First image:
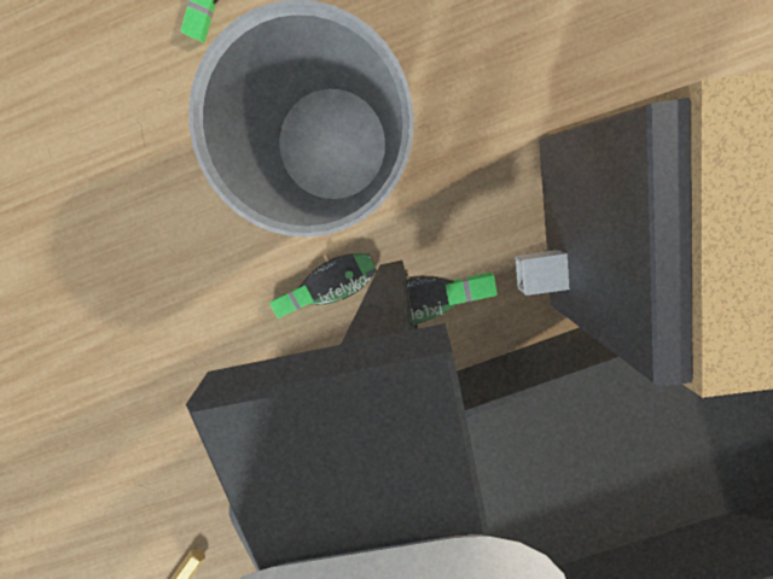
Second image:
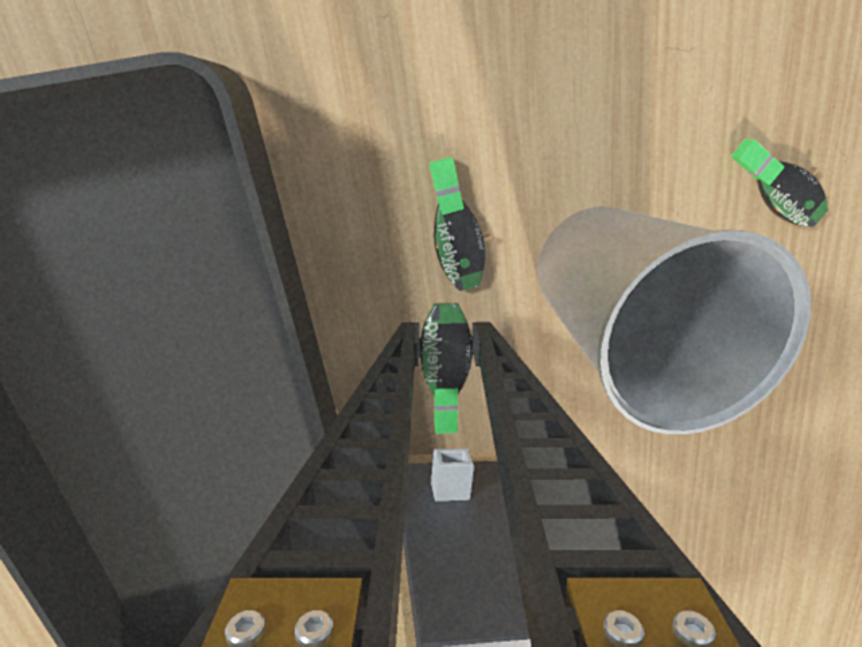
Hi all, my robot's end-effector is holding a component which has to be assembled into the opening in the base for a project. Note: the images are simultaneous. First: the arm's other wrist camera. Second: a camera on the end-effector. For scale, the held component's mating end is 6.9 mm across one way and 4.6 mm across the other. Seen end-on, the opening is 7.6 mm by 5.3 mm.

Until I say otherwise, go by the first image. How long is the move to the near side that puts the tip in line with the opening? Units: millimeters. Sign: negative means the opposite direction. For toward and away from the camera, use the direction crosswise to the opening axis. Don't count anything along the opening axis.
+4
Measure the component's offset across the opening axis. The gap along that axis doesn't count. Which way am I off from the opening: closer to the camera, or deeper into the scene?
Deeper into the scene.
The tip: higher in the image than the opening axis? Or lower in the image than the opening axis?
lower
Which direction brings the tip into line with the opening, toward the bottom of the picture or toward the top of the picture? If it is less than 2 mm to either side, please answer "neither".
neither
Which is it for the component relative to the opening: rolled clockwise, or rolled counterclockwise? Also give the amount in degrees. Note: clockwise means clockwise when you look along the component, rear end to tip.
5° clockwise
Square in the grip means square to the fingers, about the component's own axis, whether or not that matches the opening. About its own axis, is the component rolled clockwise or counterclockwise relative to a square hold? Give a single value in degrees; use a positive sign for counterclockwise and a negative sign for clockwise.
+4
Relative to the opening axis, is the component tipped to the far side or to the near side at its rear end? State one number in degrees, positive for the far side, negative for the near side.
+3
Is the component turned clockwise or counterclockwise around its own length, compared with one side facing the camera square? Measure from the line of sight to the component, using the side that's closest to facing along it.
clockwise
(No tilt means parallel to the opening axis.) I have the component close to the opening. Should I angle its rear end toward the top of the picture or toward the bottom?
Top
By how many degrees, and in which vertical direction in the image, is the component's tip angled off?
4° up
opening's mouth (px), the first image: (519, 275)
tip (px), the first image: (494, 283)
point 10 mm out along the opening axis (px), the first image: (488, 279)
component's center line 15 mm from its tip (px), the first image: (448, 292)
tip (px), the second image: (446, 429)
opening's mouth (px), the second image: (453, 456)
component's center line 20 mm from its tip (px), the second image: (446, 372)
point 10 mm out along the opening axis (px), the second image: (456, 429)
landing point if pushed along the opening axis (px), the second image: (444, 449)
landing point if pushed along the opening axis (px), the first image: (517, 280)
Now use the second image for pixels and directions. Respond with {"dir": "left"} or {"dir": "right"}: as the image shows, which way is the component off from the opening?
{"dir": "left"}
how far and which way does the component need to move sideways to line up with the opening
3 mm right
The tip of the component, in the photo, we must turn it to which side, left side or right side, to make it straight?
left
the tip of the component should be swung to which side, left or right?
left
